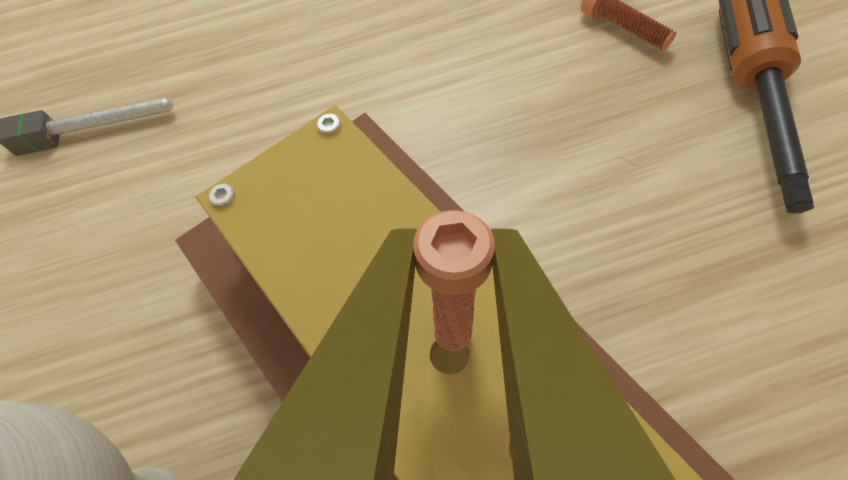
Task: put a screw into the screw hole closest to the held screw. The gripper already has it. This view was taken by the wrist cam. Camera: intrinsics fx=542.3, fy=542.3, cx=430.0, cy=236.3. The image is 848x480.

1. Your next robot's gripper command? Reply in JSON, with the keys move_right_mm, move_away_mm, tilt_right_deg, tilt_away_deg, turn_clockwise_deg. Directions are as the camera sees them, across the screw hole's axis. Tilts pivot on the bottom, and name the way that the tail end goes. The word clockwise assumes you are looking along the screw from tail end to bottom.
{"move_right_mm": -1.4, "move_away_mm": -3.7, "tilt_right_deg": -3, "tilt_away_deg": -5, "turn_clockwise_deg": 0}
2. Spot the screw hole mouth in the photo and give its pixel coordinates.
(449, 354)
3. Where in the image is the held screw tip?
(453, 333)
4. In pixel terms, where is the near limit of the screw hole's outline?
(452, 374)
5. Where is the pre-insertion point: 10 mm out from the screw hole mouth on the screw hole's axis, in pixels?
(447, 340)
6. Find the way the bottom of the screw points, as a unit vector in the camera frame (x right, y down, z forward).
[0.03, 0.53, 0.85]
